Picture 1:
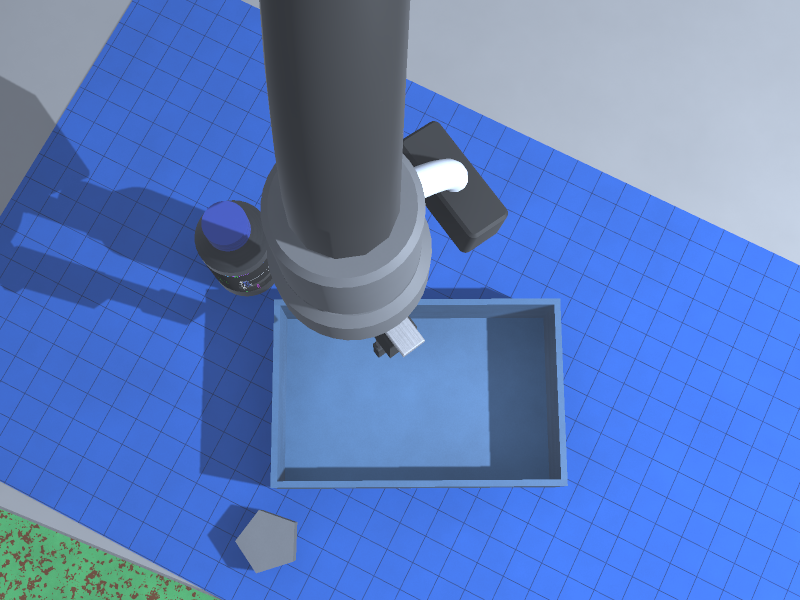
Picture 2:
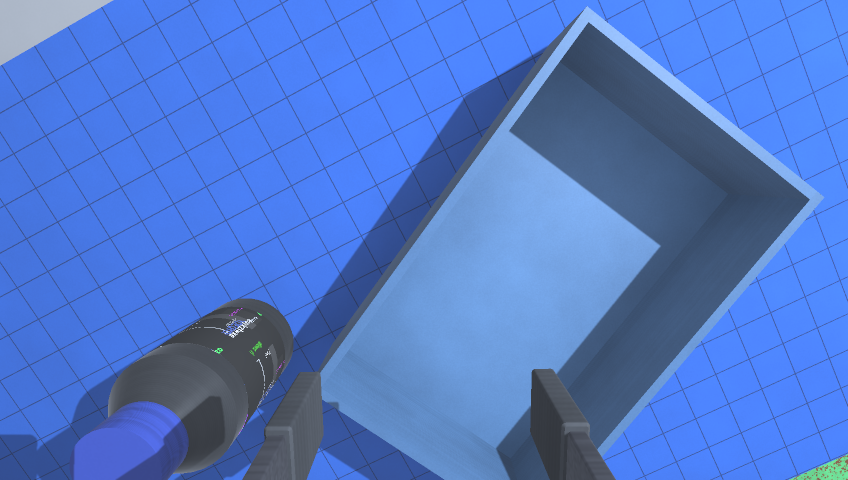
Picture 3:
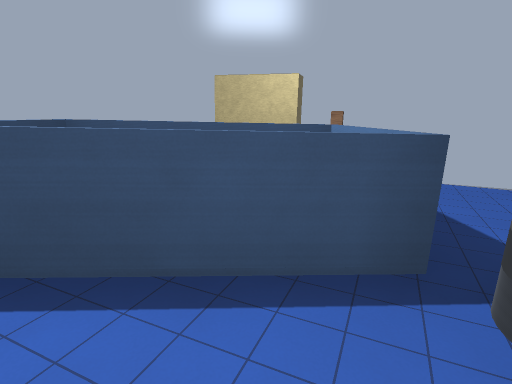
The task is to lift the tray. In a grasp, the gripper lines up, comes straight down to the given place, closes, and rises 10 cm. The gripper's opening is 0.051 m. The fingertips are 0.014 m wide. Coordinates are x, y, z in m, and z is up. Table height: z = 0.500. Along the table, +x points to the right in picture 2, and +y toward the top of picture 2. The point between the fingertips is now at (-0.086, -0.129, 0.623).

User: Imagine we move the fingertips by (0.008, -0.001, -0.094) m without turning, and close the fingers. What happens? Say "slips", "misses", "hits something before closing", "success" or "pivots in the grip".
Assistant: hits something before closing
